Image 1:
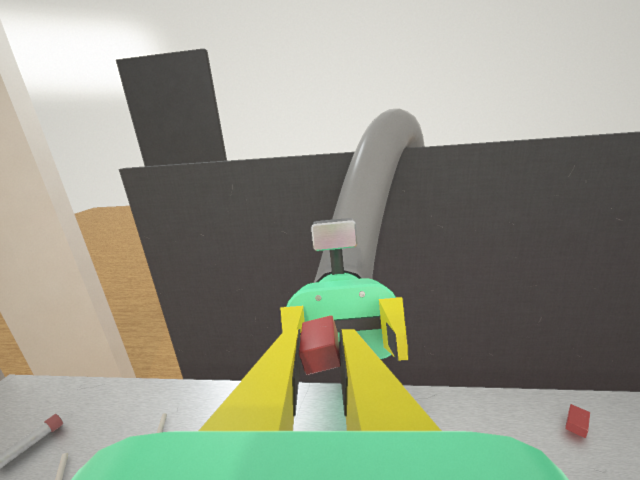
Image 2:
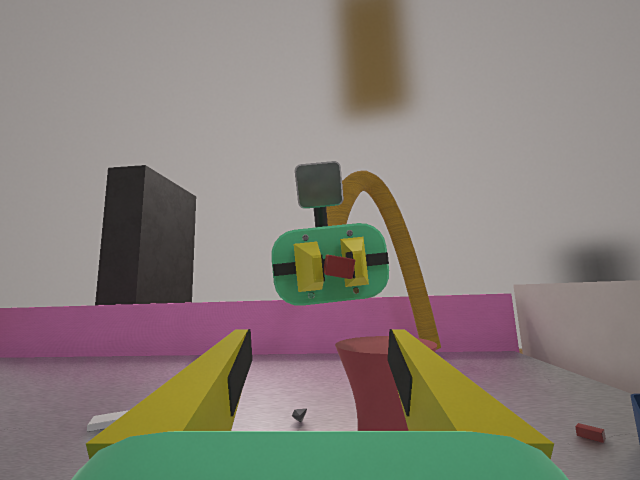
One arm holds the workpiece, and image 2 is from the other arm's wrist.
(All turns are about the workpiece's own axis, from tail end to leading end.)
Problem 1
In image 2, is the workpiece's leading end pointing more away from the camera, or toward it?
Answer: toward
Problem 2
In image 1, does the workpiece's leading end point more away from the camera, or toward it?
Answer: away
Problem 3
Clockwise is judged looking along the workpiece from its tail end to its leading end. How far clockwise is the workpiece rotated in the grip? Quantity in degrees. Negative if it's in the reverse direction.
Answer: -16
